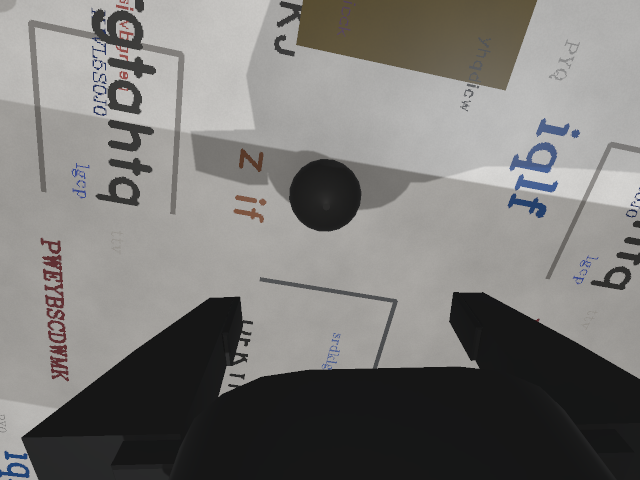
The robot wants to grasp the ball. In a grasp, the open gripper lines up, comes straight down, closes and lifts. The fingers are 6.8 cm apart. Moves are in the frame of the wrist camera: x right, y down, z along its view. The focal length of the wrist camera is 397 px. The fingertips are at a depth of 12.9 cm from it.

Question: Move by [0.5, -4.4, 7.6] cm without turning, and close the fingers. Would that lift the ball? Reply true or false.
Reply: true

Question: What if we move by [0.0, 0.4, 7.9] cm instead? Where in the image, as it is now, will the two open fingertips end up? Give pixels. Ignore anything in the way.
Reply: [271, 290] and [401, 288]

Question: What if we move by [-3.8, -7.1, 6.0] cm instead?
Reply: [187, 140] and [330, 138]

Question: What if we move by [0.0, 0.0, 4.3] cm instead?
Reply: [261, 293] and [418, 290]
